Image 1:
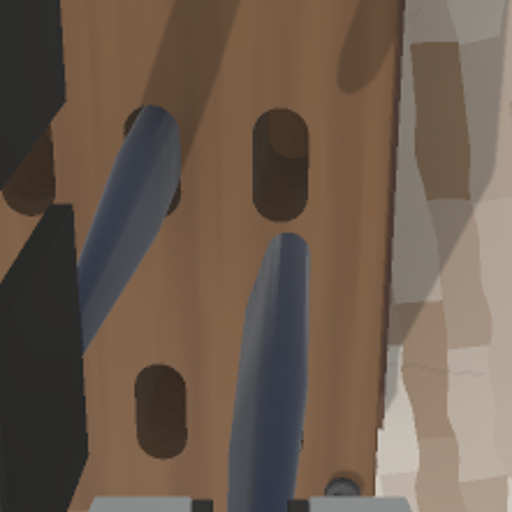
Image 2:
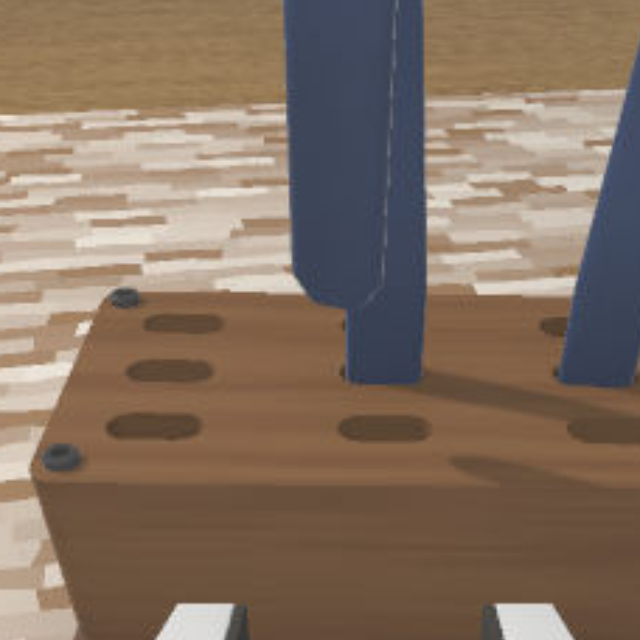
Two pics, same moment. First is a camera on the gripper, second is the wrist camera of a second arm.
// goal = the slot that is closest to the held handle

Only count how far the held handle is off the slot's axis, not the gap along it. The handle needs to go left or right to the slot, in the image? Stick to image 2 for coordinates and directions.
Right
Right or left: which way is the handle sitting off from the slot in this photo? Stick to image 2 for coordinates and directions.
left
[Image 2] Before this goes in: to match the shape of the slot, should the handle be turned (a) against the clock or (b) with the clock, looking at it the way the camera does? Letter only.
a
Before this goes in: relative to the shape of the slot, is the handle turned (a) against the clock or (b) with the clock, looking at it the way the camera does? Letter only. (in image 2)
b
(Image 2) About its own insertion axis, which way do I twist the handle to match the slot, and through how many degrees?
Counterclockwise, through 19.3 degrees.
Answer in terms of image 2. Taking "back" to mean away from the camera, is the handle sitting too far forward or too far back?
too far forward
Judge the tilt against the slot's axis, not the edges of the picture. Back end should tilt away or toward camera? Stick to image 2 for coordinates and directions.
away
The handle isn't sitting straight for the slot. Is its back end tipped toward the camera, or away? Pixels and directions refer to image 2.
Toward
